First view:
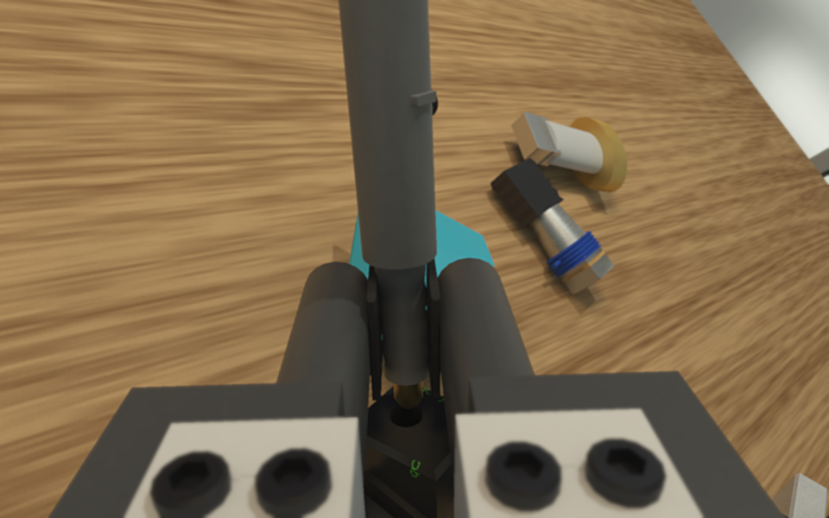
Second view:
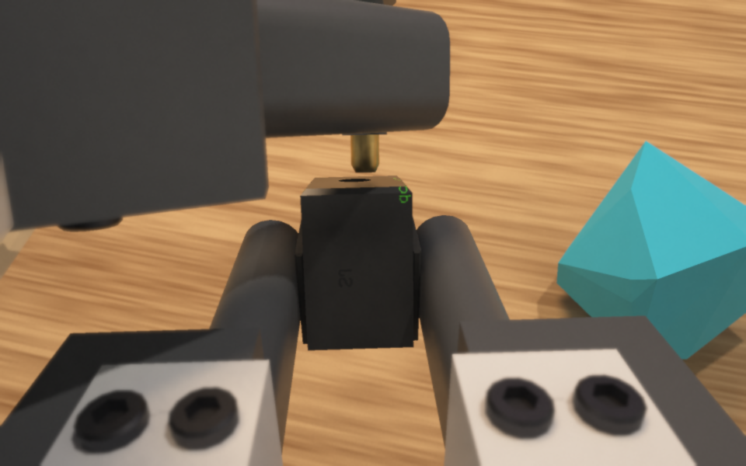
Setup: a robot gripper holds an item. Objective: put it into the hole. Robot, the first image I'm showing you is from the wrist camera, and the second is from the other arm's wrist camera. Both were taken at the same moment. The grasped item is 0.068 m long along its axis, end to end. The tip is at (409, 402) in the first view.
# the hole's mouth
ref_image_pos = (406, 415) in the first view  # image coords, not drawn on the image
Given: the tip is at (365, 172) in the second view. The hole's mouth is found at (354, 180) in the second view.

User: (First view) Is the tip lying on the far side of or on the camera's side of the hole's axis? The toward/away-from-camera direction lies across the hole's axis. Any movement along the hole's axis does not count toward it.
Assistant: Far side

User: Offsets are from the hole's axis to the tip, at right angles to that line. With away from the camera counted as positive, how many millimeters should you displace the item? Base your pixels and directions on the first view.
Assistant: -2 mm

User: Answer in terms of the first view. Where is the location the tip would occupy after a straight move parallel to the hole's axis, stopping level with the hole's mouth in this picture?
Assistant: (409, 408)

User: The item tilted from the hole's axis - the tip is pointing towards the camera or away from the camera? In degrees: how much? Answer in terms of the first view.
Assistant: Towards, 1°

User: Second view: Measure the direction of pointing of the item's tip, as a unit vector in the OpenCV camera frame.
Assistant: [0.02, 0.99, 0.17]

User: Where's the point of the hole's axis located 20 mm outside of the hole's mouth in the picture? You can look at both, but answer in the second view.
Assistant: (351, 64)

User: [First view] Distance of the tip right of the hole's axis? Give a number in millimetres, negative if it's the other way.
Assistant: 1

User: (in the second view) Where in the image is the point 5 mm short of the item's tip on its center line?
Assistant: (364, 144)

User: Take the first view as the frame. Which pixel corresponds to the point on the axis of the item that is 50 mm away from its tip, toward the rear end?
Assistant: (391, 120)

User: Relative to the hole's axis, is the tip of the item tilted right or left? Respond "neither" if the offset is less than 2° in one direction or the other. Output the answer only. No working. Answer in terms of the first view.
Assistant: neither

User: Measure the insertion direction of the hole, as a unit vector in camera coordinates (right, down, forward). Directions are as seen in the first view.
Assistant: [0.04, 0.91, 0.42]

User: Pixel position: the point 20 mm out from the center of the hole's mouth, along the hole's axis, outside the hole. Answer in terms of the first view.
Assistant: (402, 318)

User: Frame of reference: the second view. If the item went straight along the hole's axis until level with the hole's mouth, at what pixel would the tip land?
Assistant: (365, 179)
